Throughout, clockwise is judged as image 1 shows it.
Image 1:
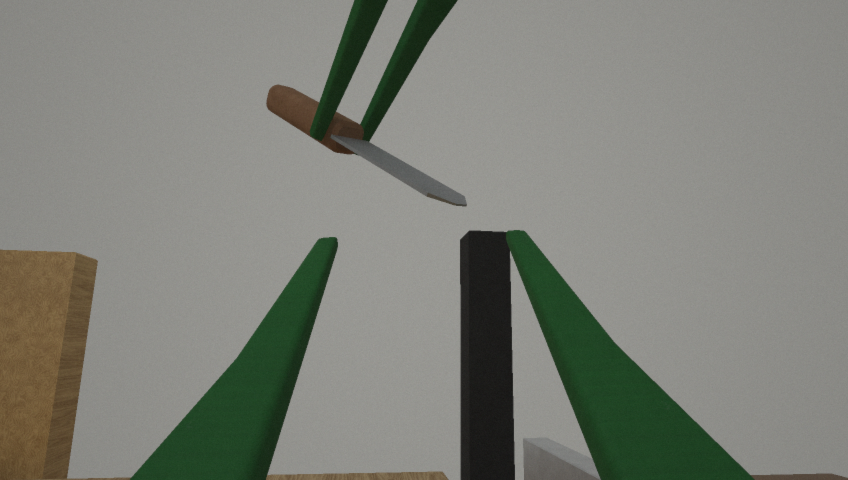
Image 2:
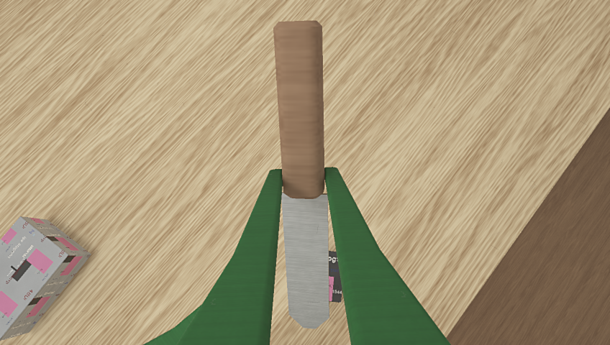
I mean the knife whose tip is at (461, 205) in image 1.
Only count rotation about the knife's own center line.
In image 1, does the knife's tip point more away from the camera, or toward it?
toward
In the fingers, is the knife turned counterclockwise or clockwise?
counterclockwise
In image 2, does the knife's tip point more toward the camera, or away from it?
away
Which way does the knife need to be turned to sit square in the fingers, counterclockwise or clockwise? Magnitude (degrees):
10° clockwise
